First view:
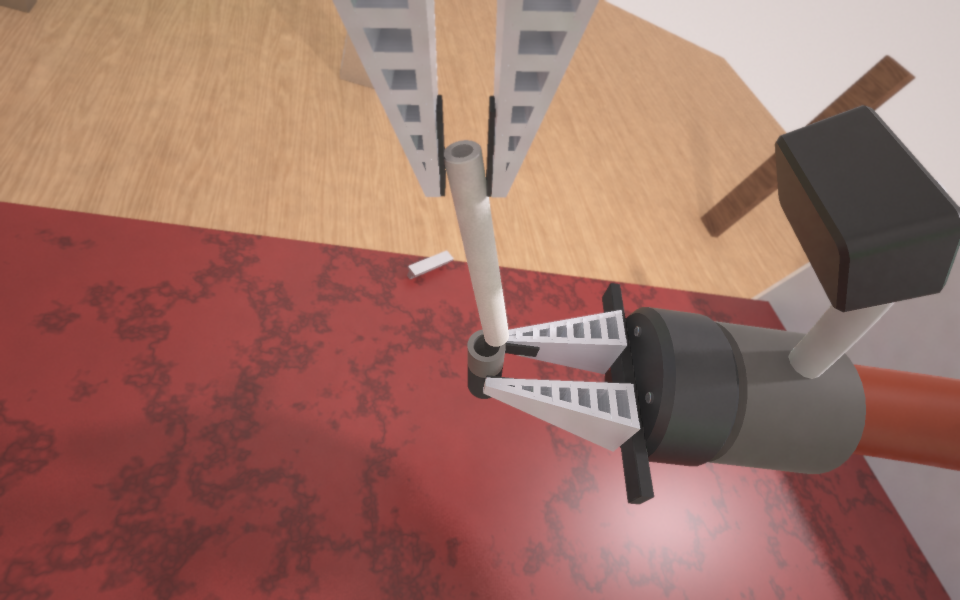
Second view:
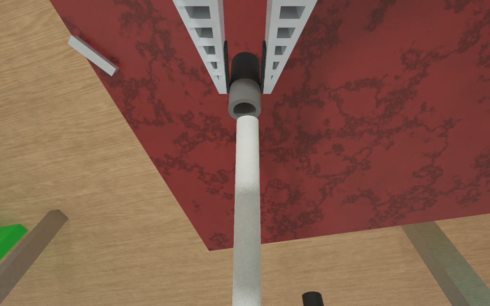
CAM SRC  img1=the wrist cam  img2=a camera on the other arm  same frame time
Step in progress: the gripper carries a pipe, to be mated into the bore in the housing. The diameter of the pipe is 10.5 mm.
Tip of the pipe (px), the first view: x=496, y=335
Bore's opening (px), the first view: x=486, y=345
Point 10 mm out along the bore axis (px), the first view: x=487, y=332
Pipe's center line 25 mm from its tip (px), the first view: x=490, y=300
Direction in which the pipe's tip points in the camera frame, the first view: [0.13, 0.61, 0.78]
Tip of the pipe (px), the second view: x=247, y=121
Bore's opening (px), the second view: x=244, y=110
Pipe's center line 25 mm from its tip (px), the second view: x=247, y=170
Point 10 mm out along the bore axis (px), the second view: x=244, y=125
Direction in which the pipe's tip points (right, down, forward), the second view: [0.01, -0.92, 0.39]
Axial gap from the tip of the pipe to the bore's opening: 10.5 mm
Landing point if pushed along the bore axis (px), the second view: x=247, y=105
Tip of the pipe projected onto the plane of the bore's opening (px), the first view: x=495, y=348
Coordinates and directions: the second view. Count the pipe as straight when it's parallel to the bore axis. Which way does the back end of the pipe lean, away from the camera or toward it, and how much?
Away from the camera, 9 degrees.
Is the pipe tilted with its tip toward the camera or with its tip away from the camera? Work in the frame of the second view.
It's tilted 9° with its tip toward the camera.
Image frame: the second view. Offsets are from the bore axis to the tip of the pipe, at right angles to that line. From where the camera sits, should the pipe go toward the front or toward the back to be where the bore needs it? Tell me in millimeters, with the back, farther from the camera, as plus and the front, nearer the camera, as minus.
+4.0 mm
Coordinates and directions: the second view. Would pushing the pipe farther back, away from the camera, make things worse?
No
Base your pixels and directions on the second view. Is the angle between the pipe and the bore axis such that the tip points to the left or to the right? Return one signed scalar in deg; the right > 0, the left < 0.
0
